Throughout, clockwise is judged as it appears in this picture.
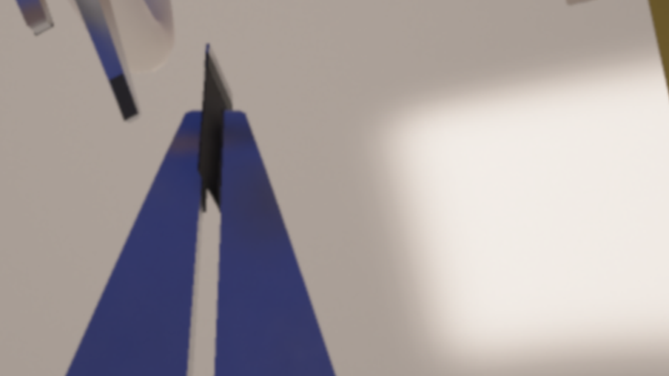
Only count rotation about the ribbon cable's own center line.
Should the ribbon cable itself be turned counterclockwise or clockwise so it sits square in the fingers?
Clockwise
